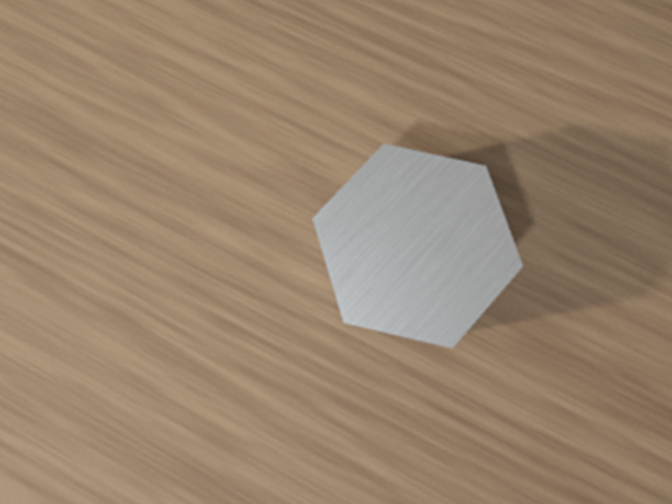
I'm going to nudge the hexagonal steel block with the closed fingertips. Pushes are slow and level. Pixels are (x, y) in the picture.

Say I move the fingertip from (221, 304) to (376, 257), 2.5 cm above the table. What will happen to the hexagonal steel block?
It slides along with almost no turn.
